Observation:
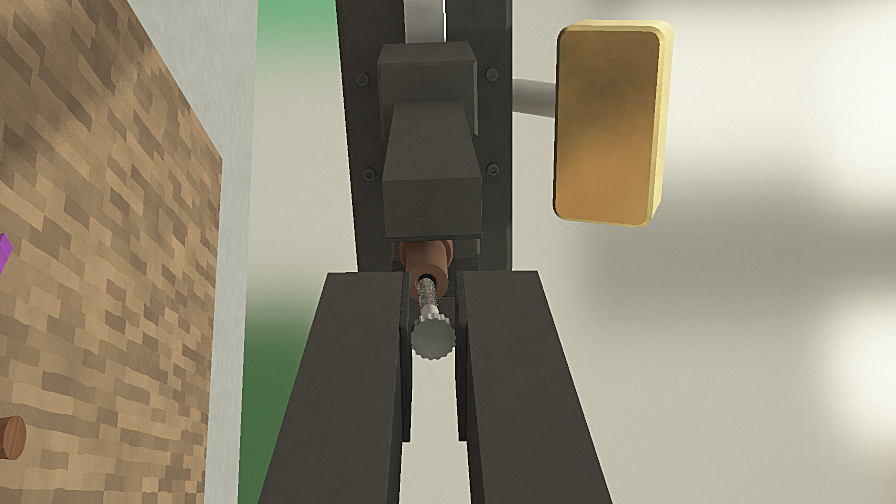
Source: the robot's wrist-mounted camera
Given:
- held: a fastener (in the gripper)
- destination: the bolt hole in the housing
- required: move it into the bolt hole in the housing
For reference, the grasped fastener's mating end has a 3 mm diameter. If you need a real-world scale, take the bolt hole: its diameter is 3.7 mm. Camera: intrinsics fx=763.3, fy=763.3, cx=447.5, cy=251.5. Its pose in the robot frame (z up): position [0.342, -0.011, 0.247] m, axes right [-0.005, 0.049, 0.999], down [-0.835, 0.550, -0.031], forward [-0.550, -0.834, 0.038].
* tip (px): (425, 285)
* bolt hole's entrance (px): (426, 283)
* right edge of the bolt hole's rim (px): (436, 283)
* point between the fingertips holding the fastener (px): (433, 325)
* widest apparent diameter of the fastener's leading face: 17 px
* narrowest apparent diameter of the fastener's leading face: 15 px
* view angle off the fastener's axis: 22 degrees
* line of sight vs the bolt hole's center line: 24 degrees
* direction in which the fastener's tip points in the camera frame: [-0.08, -0.33, 0.94]
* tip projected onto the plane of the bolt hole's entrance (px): (425, 271)

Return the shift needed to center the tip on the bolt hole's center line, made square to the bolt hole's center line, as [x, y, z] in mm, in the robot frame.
[-2.4, 0.5, 0.1]

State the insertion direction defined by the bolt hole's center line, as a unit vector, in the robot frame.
[-0.20, -0.98, 0.02]

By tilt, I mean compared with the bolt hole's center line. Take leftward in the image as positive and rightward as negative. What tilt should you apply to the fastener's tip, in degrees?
-3°

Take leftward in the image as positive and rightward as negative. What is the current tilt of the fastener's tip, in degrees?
3°

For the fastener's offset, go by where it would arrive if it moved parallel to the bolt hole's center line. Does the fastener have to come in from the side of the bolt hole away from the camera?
No

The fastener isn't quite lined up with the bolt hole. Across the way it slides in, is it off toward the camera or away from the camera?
toward

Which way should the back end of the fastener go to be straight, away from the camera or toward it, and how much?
Away from the camera, 2 degrees.

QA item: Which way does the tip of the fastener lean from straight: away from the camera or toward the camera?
The tip leans 2° away from the camera.

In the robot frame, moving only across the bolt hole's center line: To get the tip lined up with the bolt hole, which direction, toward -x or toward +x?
-x
